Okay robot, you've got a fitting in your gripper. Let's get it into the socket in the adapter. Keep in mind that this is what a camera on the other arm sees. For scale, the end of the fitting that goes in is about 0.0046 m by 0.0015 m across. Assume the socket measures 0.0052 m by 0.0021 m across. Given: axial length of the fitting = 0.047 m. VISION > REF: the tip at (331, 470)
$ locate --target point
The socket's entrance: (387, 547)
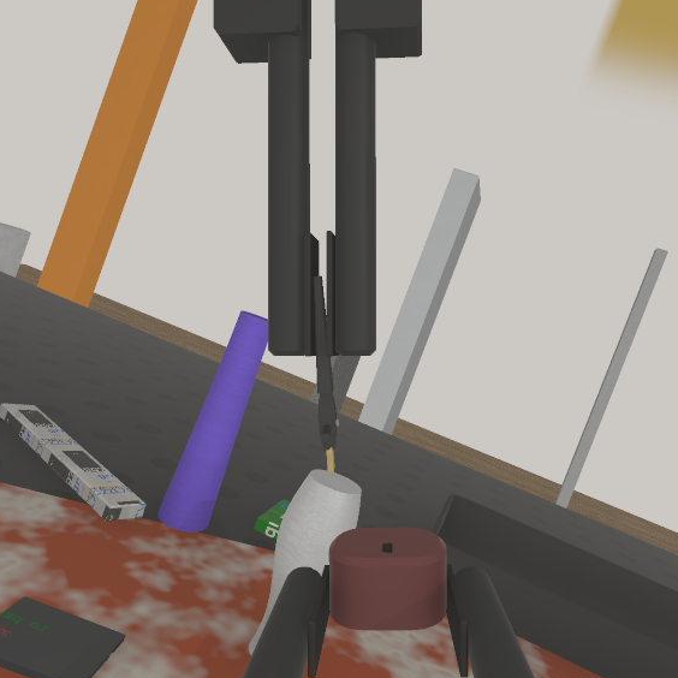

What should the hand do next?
Tilt the fitting's tail end 3° right, pivoting on its tip. Turn it 3° clockwise, as seen from its tail end. Shift the fitting 13.1 mm right and 8.1 mm to the near side. Then guide it straight in.
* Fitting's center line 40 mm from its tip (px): (319, 304)
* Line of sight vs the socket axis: 66°
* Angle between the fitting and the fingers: 6°
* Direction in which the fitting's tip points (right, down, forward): [0.06, 1.00, 0.08]
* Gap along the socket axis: 16.1 mm
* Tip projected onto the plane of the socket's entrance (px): (331, 534)
